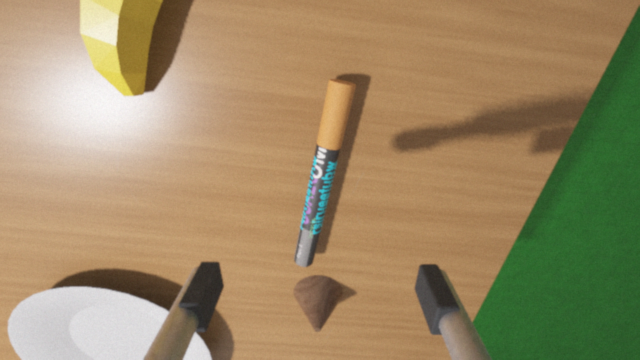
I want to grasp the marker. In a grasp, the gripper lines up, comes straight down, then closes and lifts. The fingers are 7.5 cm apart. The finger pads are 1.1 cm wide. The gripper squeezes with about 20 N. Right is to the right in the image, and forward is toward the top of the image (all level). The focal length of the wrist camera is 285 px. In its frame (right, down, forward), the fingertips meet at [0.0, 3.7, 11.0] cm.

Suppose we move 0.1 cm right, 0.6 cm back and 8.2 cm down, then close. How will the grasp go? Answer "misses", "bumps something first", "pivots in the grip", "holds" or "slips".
misses

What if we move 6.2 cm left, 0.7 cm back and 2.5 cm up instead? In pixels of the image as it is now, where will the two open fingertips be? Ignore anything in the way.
[6, 346] and [240, 349]

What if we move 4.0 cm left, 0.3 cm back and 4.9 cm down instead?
[177, 211] and [314, 213]
